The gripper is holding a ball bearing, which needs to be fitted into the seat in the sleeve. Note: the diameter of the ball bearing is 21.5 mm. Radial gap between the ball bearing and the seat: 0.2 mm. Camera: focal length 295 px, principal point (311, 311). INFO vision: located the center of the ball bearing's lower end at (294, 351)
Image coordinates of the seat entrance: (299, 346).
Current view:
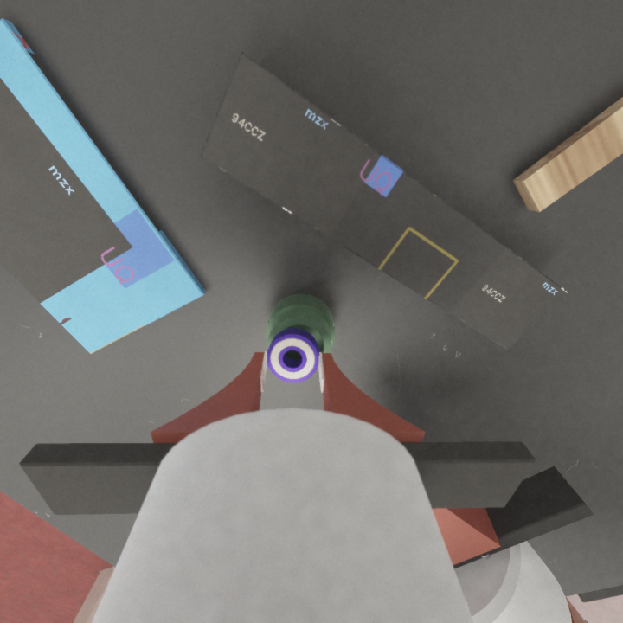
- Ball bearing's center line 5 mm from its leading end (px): (293, 356)
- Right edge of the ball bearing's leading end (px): (319, 354)
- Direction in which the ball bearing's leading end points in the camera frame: [0.04, -0.27, 0.96]
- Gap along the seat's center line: 3.7 mm
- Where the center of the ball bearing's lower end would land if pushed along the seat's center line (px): (295, 346)

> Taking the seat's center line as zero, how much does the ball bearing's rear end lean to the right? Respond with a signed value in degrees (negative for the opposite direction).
-3

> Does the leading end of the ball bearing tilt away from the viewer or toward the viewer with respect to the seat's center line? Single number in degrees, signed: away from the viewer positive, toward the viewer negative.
+9

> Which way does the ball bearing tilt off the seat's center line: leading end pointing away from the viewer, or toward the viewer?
Away

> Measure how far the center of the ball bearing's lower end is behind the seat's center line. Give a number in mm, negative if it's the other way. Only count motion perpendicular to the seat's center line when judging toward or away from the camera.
+0.3
